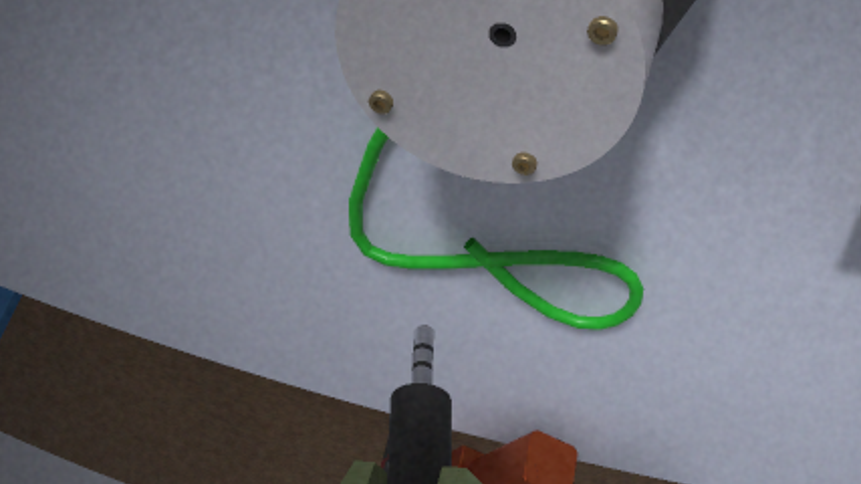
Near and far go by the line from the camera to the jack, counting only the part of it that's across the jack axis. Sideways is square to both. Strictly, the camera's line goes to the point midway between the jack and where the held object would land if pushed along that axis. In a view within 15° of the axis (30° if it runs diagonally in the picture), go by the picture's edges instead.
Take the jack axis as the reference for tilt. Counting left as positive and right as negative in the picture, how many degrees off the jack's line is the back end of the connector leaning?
-11°

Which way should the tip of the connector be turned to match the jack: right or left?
Right

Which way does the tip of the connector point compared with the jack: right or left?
Left

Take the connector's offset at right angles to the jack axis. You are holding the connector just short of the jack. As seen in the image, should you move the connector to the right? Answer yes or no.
No

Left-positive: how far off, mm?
-10 mm

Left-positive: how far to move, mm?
10 mm

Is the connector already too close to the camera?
No
